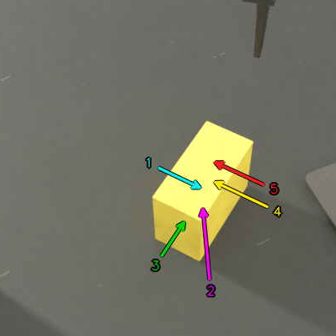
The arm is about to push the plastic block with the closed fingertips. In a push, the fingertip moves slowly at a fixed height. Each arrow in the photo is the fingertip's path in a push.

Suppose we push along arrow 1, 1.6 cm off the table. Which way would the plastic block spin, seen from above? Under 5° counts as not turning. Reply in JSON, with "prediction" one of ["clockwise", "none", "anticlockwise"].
{"prediction": "clockwise"}

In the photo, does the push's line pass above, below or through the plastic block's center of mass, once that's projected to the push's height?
Above it

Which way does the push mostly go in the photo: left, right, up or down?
right
